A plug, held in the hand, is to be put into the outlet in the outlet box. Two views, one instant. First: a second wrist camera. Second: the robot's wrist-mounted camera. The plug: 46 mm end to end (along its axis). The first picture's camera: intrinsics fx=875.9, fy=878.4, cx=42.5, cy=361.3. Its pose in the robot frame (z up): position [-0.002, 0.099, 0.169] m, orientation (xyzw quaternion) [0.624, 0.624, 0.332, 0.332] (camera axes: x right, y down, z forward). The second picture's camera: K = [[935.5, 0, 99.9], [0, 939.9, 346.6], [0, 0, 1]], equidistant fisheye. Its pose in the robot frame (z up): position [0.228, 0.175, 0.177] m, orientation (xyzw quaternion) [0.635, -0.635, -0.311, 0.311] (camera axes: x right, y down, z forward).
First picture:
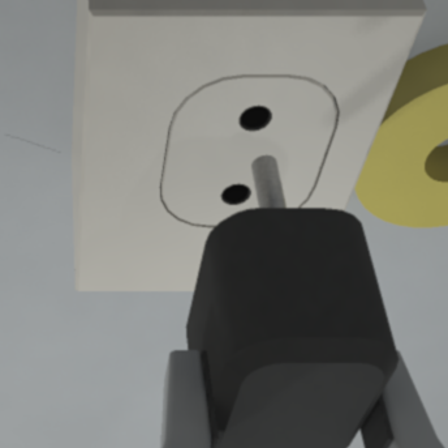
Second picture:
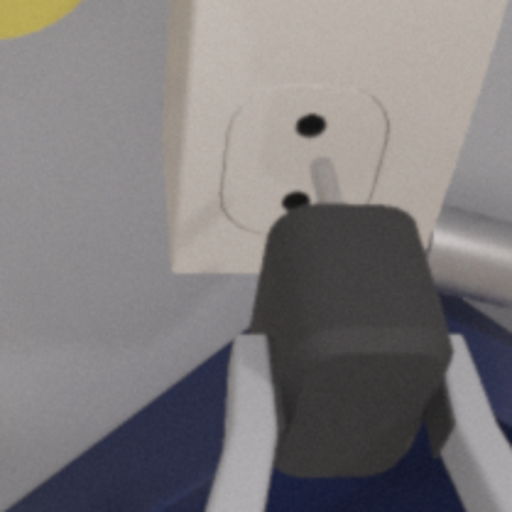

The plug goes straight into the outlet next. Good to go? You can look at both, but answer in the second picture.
Yes. It's lined up and straight, so guide it straight in.
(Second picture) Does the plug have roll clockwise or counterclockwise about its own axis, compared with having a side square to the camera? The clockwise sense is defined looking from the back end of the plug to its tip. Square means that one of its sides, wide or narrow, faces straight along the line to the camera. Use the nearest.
Clockwise
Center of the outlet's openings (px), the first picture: [245, 158]
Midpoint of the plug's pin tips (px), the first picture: [252, 201]
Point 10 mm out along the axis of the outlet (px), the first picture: [252, 196]
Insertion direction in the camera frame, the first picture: [0.00, -0.83, 0.56]
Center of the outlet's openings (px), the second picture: [303, 165]
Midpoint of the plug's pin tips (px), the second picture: [312, 204]
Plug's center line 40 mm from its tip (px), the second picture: [349, 386]
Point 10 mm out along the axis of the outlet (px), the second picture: [311, 201]
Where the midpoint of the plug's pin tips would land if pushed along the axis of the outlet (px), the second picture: [303, 164]
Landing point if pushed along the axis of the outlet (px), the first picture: [245, 159]
